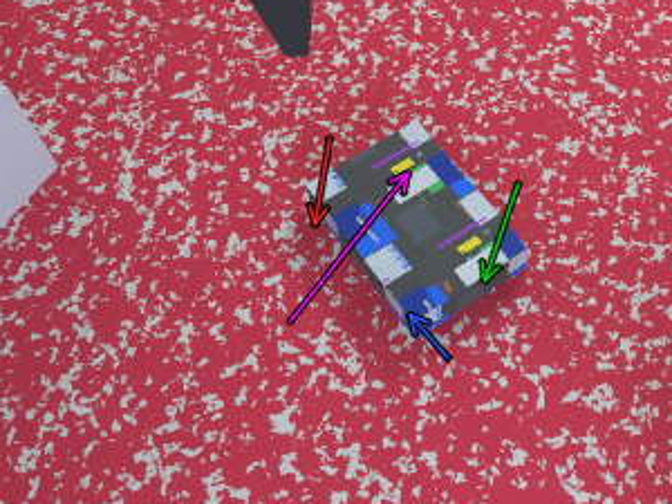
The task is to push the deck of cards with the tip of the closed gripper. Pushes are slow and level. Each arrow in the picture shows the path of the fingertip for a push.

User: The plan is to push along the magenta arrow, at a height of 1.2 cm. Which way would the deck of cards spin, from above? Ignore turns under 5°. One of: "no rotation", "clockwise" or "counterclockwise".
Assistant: clockwise
